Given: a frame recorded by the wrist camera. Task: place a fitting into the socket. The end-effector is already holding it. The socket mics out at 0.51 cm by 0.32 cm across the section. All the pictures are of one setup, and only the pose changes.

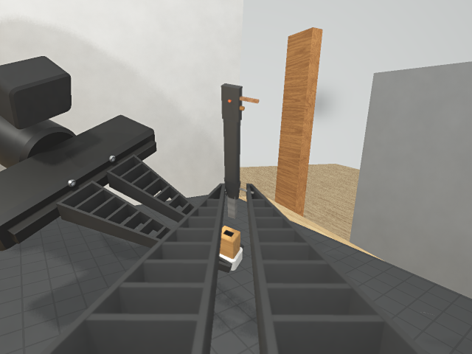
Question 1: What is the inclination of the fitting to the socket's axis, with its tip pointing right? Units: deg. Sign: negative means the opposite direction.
0
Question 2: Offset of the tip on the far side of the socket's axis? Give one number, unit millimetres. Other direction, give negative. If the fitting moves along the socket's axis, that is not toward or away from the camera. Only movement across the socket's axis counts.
+1
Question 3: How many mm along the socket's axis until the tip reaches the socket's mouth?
12 mm

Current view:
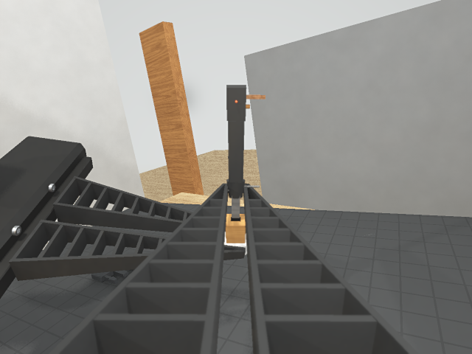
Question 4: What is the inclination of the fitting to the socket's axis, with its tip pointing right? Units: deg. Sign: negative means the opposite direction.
0
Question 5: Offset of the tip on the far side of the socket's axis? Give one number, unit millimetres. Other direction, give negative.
0
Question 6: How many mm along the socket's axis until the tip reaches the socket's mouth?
2 mm
